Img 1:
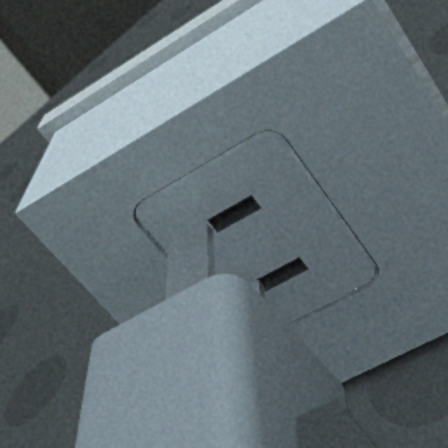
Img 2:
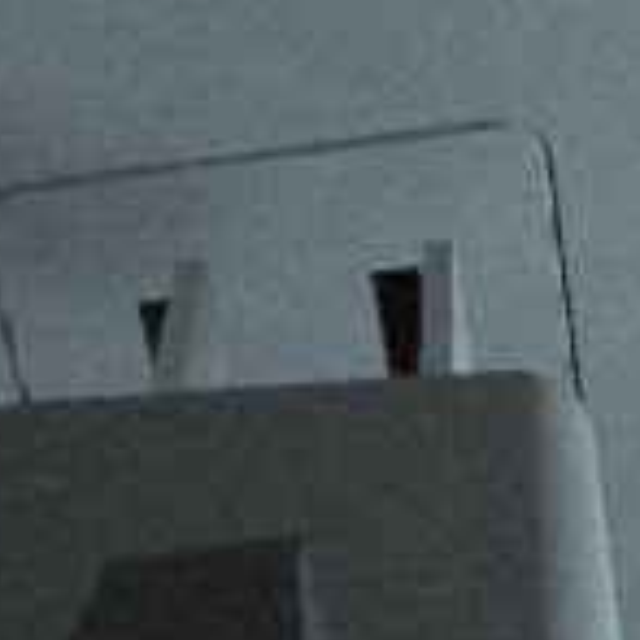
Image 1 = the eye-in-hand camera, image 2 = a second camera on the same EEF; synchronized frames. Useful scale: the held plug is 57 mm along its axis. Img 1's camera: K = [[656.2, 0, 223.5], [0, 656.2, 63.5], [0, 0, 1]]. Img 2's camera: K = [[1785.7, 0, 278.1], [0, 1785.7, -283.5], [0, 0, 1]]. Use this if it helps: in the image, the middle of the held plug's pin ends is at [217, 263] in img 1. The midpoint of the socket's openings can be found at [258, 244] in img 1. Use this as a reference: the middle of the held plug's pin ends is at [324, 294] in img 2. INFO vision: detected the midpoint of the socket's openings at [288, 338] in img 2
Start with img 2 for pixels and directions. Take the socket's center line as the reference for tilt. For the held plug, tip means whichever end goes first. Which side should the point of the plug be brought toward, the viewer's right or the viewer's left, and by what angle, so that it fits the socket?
The viewer's left, 5°

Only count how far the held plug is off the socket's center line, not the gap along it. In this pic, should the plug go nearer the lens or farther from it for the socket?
Farther

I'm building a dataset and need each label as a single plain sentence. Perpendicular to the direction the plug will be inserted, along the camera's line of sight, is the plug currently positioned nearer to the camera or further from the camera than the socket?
It is positioned nearer to the camera.
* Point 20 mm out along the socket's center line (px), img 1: [267, 356]
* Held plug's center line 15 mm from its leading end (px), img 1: [221, 355]
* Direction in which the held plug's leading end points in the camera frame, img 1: [-0.04, -0.46, 0.89]
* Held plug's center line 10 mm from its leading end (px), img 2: [309, 442]
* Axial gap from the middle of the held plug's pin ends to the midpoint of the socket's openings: 3 mm
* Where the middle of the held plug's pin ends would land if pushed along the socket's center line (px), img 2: [322, 254]
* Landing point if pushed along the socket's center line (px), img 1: [217, 248]
